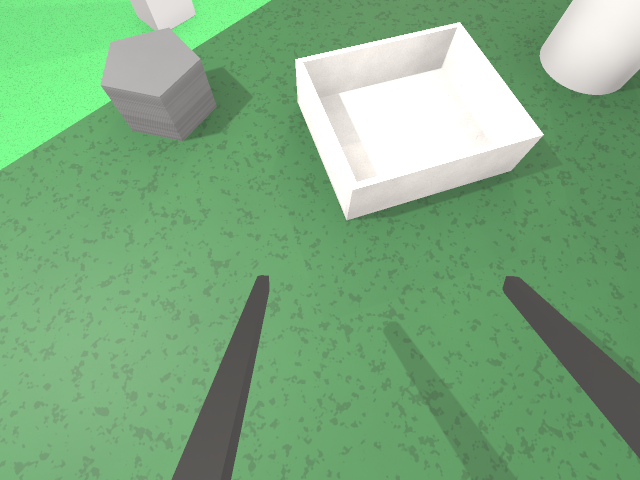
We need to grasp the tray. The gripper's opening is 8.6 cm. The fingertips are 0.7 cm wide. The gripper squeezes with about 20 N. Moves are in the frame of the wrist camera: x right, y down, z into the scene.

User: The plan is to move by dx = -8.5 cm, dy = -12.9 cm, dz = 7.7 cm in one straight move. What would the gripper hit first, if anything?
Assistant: Nothing

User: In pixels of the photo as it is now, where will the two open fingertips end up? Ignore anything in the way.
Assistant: (143, 46) and (290, 48)

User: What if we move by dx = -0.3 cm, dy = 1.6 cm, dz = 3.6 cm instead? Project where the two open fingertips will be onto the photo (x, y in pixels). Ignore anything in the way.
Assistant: (274, 306) and (457, 306)

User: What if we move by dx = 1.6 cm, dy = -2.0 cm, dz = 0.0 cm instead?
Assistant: (312, 226) and (547, 227)

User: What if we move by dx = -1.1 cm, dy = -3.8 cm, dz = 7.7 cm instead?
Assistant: (269, 201) and (415, 202)

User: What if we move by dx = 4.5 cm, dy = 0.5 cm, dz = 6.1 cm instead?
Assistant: (368, 277) and (526, 278)

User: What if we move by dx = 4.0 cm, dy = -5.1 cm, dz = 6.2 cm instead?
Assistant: (360, 174) and (517, 175)

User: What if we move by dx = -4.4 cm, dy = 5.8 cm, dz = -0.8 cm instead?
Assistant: (136, 455) and (387, 454)

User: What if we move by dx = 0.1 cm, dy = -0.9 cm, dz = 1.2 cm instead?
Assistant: (276, 256) and (490, 257)
